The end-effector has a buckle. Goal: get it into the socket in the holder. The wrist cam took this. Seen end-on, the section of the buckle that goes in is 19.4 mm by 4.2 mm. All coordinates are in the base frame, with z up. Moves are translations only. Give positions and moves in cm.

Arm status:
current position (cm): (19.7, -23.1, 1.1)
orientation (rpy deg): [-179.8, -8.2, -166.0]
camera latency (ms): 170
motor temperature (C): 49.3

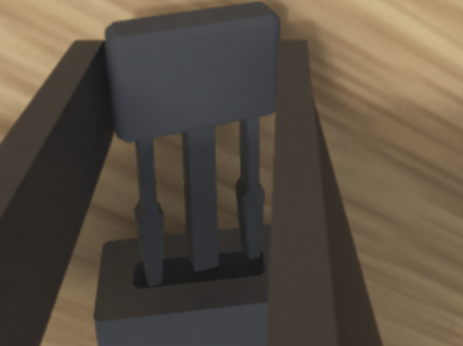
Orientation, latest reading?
[-179.8, -8.2, -166.0]
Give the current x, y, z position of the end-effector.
(19.7, -23.1, 1.1)
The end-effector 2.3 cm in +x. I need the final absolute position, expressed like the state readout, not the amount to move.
(22.0, -23.1, 1.1)
